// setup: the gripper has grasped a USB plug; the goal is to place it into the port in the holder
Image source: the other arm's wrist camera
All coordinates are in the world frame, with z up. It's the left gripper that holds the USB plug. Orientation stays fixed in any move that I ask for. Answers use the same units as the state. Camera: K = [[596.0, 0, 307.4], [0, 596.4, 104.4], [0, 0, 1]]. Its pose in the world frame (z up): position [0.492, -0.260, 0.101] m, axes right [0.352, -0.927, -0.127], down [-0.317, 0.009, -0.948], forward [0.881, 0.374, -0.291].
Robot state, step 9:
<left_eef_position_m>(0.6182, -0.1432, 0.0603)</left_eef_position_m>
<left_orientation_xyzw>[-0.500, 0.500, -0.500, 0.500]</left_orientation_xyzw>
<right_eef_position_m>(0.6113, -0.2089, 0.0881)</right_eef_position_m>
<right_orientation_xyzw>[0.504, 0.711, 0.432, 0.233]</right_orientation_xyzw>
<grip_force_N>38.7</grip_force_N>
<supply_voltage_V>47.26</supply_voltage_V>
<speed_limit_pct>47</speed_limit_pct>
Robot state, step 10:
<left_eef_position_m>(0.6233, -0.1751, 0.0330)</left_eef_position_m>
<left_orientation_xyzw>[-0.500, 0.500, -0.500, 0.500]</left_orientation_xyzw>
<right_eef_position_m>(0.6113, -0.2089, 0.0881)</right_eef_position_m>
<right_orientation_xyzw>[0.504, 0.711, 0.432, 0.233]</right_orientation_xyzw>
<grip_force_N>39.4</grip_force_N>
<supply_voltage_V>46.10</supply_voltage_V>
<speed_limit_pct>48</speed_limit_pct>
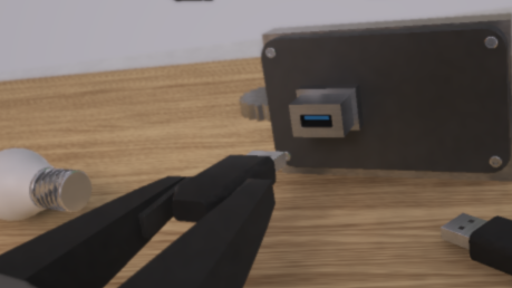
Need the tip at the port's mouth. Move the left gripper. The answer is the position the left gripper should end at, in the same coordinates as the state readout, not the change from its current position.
(0.6581, -0.1786, 0.0330)
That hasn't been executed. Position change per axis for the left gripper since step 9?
(0.0051, -0.0319, -0.0273)
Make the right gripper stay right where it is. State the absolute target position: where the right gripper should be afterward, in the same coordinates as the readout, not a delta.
(0.6113, -0.2089, 0.0881)
